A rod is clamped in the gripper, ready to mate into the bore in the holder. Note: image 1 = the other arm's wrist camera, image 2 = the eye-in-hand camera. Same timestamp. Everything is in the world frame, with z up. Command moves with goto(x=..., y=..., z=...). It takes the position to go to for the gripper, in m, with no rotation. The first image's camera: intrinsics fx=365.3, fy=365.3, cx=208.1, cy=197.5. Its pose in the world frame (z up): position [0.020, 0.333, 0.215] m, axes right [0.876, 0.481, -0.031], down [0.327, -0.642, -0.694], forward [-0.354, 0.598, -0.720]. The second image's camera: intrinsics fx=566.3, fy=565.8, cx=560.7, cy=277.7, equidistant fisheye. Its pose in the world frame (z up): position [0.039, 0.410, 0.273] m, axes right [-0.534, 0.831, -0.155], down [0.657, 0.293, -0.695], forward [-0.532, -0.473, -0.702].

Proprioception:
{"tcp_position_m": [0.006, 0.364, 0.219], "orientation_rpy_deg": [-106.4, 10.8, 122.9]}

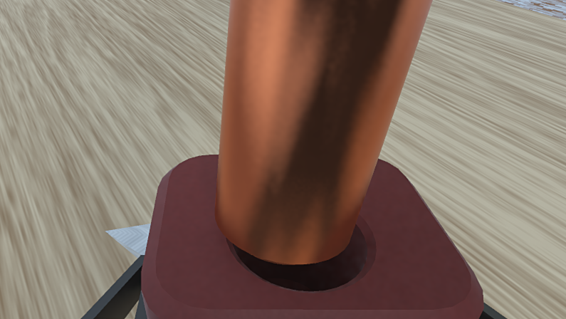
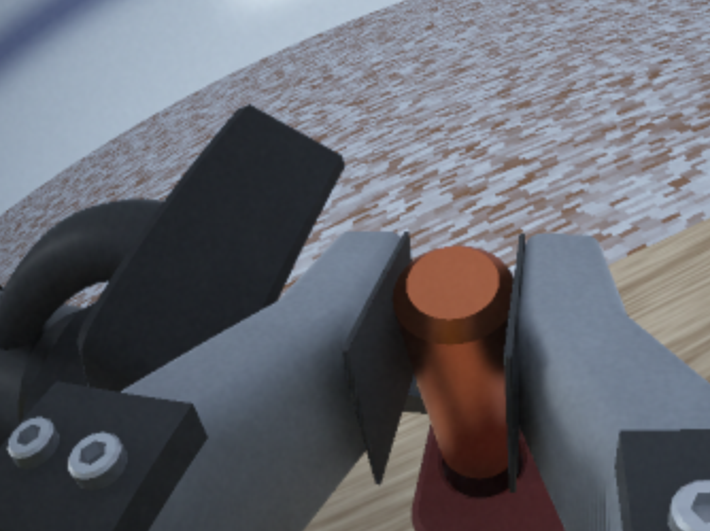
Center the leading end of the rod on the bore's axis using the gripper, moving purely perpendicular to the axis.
goto(x=0.008, y=0.366, z=0.219)
